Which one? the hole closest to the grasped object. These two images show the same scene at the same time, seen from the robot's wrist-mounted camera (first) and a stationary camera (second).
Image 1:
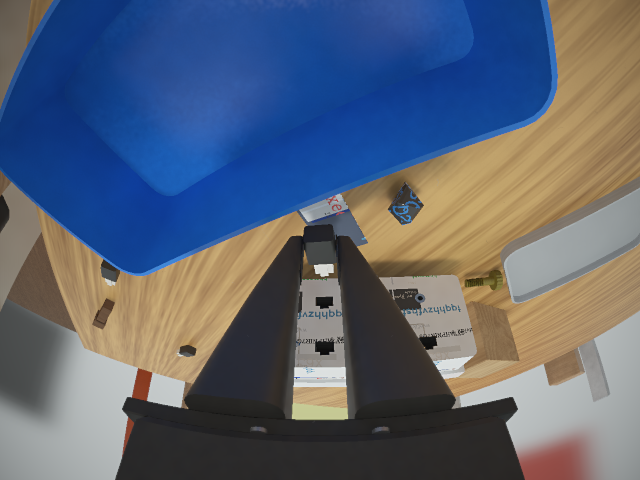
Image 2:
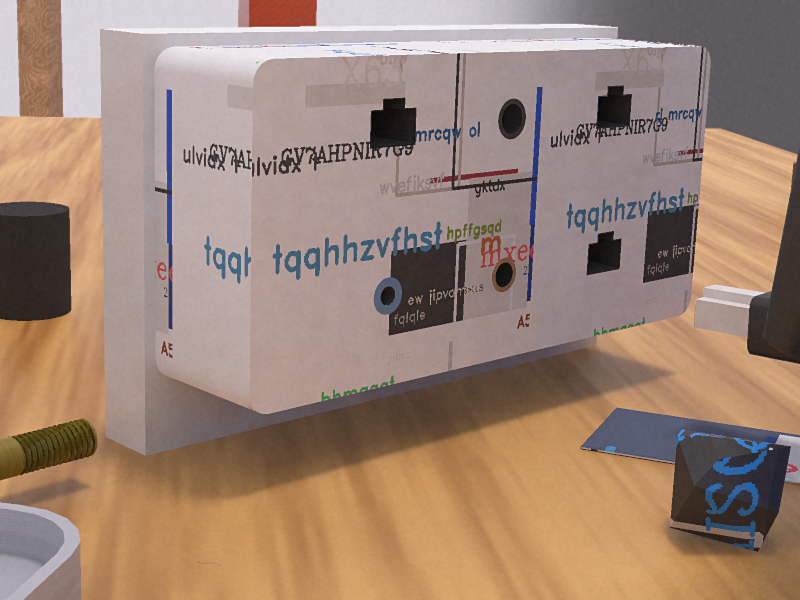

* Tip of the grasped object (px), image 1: (324, 269)
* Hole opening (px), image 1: (324, 301)
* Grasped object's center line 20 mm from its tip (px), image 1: (321, 251)
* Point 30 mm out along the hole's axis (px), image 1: (323, 279)
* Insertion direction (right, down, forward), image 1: [0.03, 0.65, 0.76]
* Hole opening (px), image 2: (604, 256)
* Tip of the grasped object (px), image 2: (707, 309)
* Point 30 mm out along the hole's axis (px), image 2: (706, 278)
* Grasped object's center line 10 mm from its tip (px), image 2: (746, 316)
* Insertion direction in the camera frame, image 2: [-0.68, -0.19, 0.70]
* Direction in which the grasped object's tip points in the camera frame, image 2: [-0.74, -0.15, 0.65]
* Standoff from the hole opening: 31.4 mm
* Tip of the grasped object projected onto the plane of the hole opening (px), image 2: (600, 284)
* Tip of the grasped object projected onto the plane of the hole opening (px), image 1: (325, 293)

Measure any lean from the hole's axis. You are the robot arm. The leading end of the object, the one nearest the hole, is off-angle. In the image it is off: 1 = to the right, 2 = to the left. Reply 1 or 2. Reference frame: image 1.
1

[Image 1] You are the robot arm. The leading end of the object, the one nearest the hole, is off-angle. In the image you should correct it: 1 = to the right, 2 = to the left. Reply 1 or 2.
2

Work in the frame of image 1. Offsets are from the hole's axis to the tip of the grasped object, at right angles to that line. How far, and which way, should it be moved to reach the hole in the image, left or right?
0.7 mm left

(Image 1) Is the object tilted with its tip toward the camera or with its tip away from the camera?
It's tilted 1.5° with its tip away from the camera.

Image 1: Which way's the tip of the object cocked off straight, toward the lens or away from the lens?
Away

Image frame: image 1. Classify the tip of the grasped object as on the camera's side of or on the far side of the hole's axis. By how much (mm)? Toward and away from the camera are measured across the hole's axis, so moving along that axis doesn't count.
6.8 mm to the far side

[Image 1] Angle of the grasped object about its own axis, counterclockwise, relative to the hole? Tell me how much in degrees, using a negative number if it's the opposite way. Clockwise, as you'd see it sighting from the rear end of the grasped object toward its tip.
0.2

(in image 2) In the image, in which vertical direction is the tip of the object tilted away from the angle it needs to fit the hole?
Down

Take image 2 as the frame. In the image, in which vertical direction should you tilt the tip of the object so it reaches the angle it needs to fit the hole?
Up
